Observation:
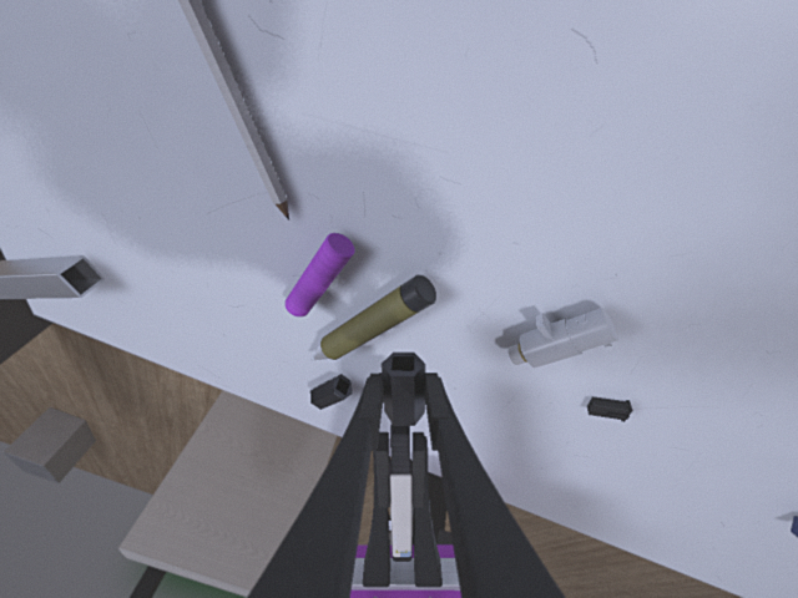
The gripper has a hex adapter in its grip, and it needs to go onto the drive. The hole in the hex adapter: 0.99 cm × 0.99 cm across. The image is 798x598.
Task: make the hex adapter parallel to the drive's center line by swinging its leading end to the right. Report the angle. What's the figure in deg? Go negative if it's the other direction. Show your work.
Leading end at (404, 412)
20 mm back along its center line: (403, 379)
If it were straight, that would be at (404, 379)
The difference has a component of 0.9 px to the left
At about 2.27 px/mm, that's 0.9 / 2.27 = 0.4 mm
Its rear end leans asin(0.4 / 20) = 1° that way, so its leading end points to the right
=> -1
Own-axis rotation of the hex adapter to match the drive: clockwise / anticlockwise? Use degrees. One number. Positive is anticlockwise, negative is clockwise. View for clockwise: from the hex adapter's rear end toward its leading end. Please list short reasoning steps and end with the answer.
Across its leading end, its midline runs from (385, 412) to (424, 412)
Matched to the drive, that would run from (385, 413) to (424, 412)
So it's rolled about 2° clockwise
=> +2
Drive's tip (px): (400, 427)
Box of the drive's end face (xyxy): [391, 421, 408, 434]
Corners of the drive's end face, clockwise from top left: (392, 421), (408, 421), (408, 434), (391, 434)
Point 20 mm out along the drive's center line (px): (399, 395)
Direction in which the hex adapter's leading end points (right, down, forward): [0.03, 0.89, 0.46]
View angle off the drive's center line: 43°
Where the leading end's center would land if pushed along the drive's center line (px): (404, 427)
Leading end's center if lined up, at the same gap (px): (400, 413)
